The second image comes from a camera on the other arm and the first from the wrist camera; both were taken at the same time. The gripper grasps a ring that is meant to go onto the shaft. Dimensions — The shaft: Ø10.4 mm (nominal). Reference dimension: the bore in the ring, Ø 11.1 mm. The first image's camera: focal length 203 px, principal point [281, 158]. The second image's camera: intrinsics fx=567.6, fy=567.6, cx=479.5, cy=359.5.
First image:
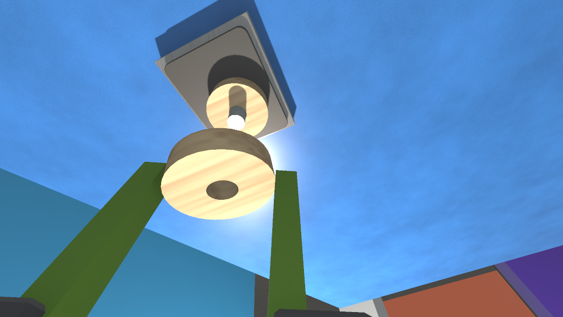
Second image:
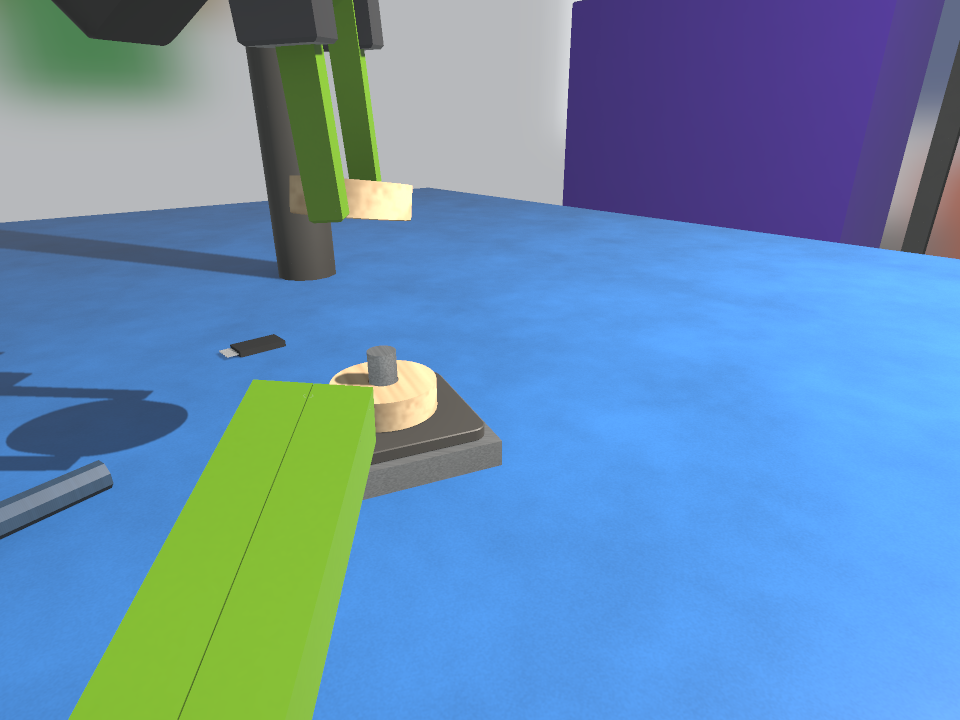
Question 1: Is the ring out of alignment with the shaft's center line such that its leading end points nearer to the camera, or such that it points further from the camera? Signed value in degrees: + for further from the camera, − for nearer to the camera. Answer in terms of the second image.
-6.3
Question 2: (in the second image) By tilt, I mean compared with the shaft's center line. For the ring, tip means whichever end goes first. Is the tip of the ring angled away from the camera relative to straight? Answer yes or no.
no
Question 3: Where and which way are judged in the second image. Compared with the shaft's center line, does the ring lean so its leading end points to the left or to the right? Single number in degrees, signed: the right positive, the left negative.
-5.9
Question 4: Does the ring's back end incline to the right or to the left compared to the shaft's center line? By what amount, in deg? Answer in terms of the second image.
right, 5.9°
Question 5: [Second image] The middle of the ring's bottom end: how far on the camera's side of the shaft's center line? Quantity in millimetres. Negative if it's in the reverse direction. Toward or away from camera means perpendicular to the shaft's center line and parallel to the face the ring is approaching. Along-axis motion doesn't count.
-1.7
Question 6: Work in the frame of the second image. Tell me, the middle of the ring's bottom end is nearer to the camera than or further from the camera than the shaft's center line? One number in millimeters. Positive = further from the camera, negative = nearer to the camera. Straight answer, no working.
1.7
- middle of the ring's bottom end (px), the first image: [222, 168]
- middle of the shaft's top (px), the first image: [235, 122]
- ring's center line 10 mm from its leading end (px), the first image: [222, 187]
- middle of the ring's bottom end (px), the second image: [351, 216]
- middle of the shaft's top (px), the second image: [381, 350]
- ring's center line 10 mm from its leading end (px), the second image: [352, 184]
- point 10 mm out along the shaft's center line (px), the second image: [379, 324]
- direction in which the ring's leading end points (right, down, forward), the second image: [-0.07, 0.96, 0.26]
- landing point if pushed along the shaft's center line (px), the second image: [363, 350]
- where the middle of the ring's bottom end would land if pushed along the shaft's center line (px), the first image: [235, 113]
